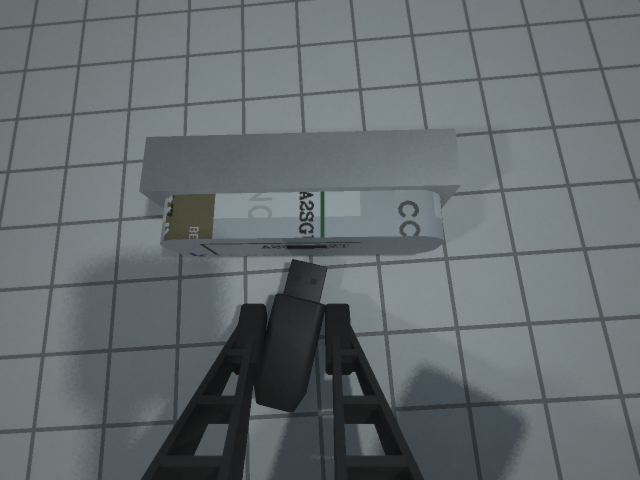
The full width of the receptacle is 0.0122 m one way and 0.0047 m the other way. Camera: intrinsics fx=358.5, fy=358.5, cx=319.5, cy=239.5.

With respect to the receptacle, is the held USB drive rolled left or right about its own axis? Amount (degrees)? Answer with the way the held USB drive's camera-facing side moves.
3 deg right

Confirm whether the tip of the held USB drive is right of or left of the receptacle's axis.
right

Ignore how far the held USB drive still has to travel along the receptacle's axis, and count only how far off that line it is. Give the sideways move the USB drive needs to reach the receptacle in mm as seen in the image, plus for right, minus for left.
-1.1 mm

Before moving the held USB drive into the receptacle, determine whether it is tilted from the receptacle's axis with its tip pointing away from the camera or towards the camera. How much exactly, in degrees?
1 deg towards

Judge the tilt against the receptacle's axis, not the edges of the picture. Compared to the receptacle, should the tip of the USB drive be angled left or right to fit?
Left.

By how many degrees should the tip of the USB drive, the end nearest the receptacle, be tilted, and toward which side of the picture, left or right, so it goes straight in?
13° to the left

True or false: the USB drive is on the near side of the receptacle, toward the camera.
False

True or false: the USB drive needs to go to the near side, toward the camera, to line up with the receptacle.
True

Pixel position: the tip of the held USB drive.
[309, 263]

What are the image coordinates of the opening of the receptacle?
[306, 247]

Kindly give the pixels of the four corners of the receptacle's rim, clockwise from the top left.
[285, 245], [326, 245], [326, 248], [288, 249]

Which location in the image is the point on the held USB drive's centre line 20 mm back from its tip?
[295, 324]

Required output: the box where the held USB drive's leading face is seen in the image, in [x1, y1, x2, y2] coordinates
[291, 258, 327, 268]

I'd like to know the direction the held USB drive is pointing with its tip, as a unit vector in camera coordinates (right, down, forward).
[0.23, -0.95, 0.23]

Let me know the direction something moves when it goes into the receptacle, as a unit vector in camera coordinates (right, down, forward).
[0.00, -0.97, 0.25]

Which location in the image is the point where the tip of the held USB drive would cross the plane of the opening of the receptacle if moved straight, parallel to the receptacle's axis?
[310, 253]
